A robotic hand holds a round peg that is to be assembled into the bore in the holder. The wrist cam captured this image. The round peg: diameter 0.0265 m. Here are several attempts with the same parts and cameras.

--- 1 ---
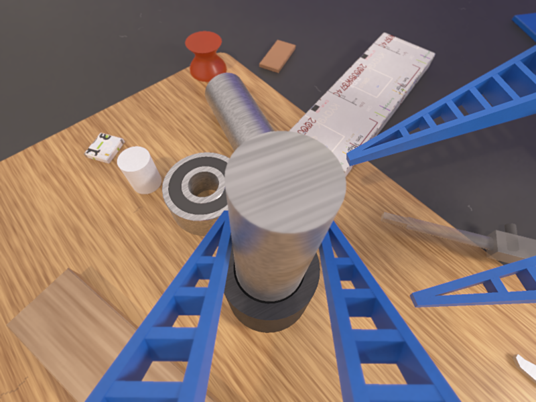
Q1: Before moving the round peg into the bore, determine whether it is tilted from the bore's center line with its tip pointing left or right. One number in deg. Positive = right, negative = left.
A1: -2
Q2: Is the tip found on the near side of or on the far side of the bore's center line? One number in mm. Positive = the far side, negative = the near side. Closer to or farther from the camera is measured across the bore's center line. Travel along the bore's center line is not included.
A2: -0.6
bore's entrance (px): (269, 266)
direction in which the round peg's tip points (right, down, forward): [-0.07, 0.51, 0.86]

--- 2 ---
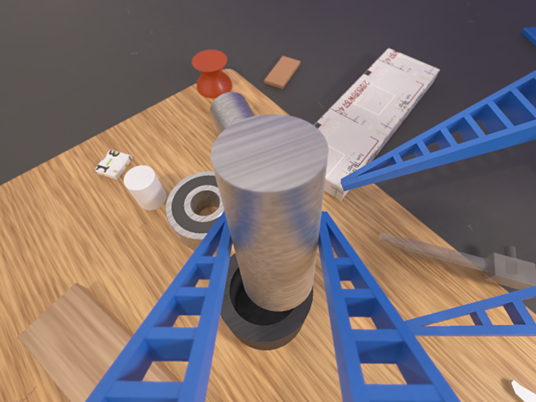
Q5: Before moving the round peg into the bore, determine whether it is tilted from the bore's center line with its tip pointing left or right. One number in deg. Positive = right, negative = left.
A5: 2
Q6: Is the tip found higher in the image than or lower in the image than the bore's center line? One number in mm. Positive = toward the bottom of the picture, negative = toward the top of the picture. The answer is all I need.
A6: -1.1
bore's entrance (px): (264, 288)
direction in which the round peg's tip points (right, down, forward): [0.04, 0.66, 0.75]

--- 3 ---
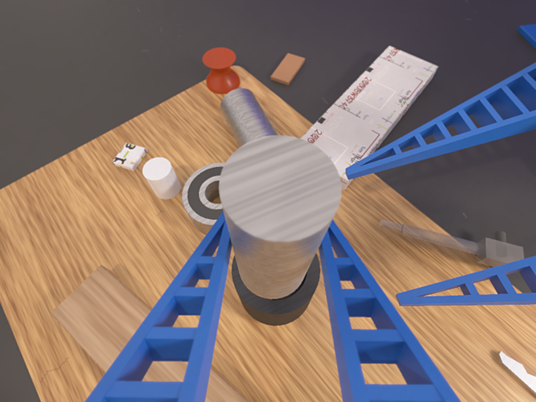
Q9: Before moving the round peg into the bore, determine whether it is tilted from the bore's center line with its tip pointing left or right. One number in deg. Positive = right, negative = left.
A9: -2
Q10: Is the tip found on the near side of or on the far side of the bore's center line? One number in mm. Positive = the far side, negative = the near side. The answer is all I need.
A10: -4.6
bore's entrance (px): (275, 267)
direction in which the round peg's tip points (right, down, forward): [-0.03, 0.47, 0.88]

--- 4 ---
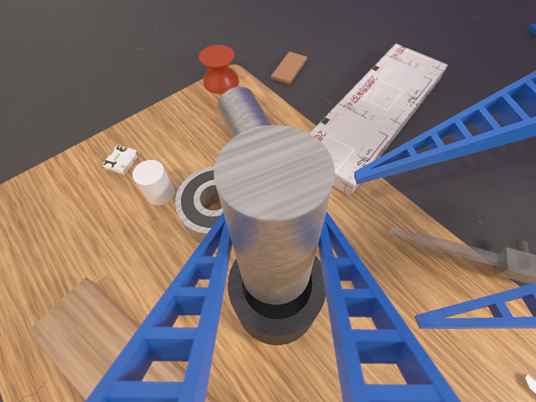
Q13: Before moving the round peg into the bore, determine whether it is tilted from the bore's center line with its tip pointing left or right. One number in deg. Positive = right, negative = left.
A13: 1
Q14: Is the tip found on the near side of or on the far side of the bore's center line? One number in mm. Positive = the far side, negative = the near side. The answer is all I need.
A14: 2.3
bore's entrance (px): (277, 282)
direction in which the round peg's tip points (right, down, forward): [0.01, 0.56, 0.83]

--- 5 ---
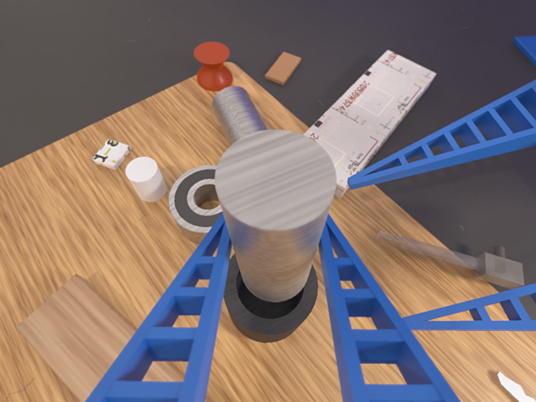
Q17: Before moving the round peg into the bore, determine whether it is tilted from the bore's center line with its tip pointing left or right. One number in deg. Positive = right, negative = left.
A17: 4
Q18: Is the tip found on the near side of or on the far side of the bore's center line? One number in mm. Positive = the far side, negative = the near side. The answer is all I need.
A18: 3.0
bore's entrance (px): (270, 282)
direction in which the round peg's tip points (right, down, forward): [0.00, 0.52, 0.86]

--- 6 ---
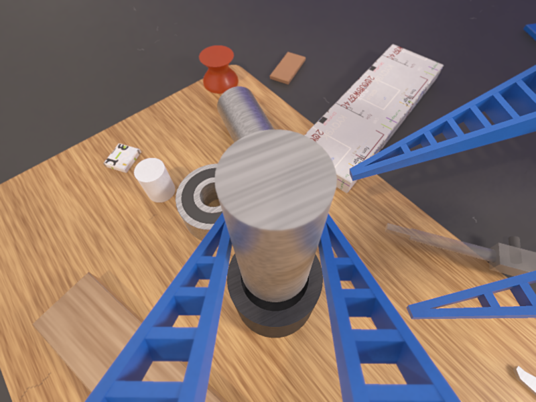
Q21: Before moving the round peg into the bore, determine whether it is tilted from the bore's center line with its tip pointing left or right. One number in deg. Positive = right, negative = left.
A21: 0
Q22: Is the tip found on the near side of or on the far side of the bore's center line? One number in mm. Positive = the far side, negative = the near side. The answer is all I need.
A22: 0.0
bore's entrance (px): (274, 275)
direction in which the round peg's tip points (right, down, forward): [0.00, 0.52, 0.86]

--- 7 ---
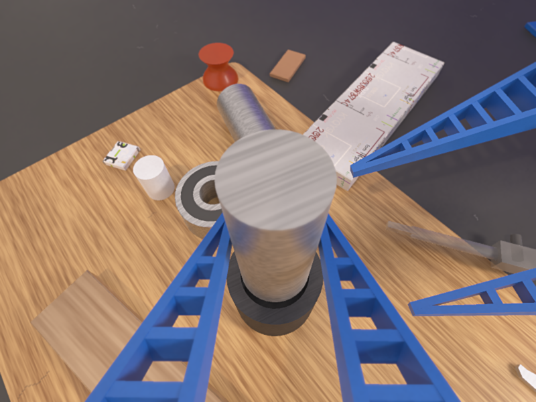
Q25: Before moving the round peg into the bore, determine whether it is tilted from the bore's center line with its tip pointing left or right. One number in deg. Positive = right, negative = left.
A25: 0
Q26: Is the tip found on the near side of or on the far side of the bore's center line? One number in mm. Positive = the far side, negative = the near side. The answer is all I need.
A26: -0.6
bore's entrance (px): (274, 272)
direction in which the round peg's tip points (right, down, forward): [0.00, 0.52, 0.86]

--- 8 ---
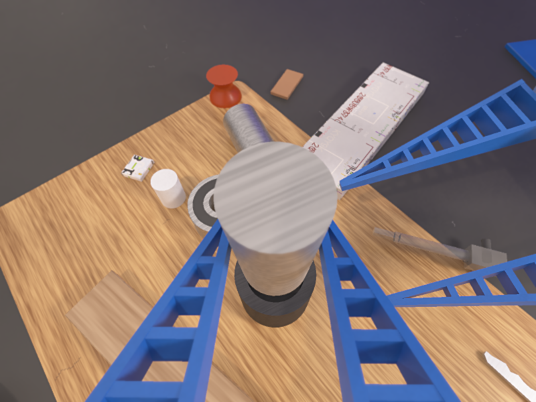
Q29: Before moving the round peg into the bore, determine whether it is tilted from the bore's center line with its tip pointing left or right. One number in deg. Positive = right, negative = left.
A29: 0
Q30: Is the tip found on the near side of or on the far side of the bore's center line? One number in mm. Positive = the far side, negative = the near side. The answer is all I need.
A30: -5.3
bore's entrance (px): (275, 272)
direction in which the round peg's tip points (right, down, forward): [0.00, 0.42, 0.91]
